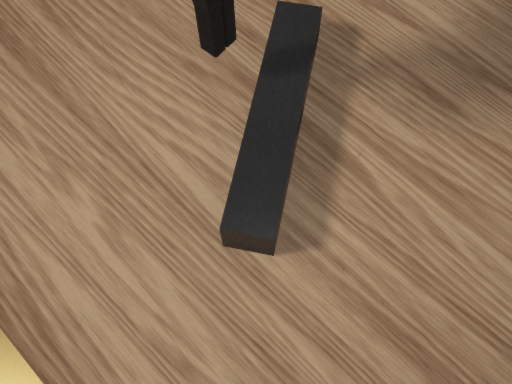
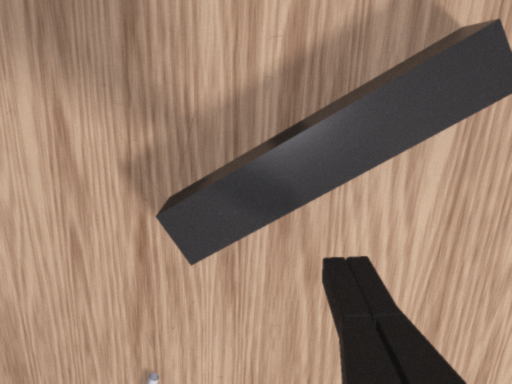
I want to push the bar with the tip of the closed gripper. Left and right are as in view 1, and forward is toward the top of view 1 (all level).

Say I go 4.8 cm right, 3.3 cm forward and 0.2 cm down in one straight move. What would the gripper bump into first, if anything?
Nothing
